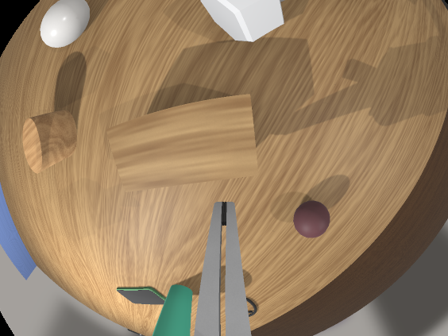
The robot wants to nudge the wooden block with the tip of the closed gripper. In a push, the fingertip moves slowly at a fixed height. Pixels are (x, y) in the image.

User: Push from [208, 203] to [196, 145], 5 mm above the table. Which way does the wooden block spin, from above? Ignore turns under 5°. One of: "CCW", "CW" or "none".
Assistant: none
